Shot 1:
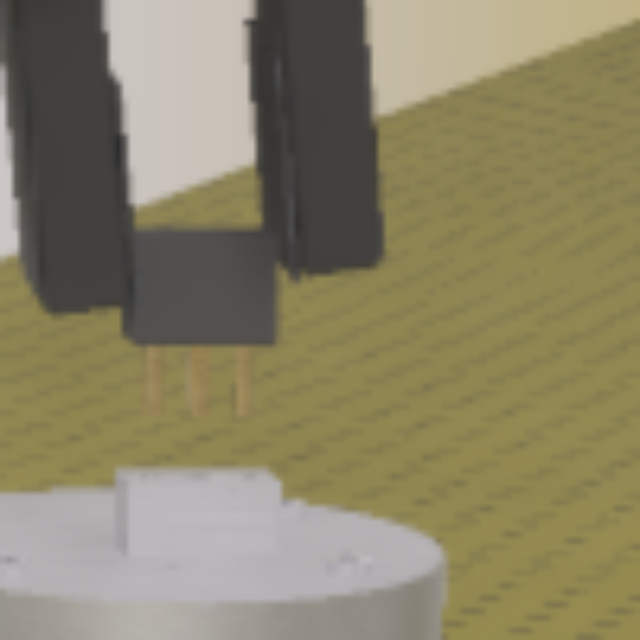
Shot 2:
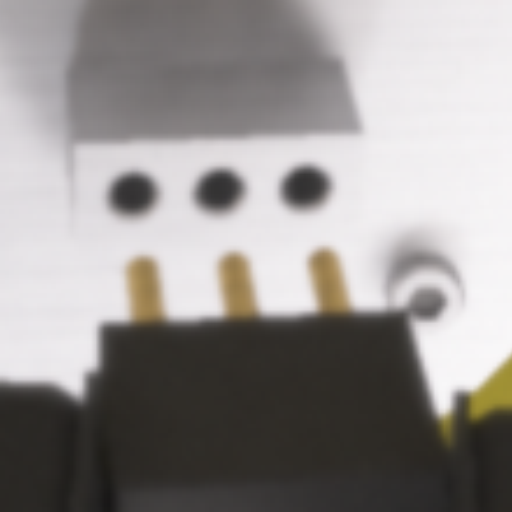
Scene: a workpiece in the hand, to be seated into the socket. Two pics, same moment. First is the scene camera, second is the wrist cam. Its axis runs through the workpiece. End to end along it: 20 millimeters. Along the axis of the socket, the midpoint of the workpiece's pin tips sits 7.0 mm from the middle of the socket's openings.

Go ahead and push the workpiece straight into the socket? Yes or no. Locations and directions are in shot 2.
Yes. It's lined up and straight, so guide it straight in.

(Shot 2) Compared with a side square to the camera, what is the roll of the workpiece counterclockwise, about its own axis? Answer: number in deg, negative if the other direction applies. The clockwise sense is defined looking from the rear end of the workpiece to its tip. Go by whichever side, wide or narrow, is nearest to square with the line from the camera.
-10.6

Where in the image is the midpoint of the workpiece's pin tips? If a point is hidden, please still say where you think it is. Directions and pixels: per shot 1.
(198, 413)

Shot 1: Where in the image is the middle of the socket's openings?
(197, 476)

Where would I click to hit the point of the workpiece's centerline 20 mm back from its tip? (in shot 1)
(201, 235)

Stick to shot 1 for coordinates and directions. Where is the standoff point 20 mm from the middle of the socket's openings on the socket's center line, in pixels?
(200, 297)

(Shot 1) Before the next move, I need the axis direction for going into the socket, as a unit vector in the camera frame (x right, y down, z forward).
[0.00, 1.00, 0.07]

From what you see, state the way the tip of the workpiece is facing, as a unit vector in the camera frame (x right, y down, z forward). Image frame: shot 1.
[-0.01, 1.00, 0.07]

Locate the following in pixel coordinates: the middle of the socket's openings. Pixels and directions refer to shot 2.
(220, 192)

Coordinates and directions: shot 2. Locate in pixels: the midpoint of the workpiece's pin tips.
(233, 267)

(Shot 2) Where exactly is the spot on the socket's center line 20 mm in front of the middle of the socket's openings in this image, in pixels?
(263, 427)

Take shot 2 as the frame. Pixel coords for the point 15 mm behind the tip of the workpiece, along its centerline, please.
(268, 454)

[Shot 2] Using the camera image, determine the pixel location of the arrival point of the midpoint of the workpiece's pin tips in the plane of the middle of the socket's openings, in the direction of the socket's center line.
(219, 192)

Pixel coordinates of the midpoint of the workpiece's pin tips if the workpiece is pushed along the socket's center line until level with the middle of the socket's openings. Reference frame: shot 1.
(197, 476)
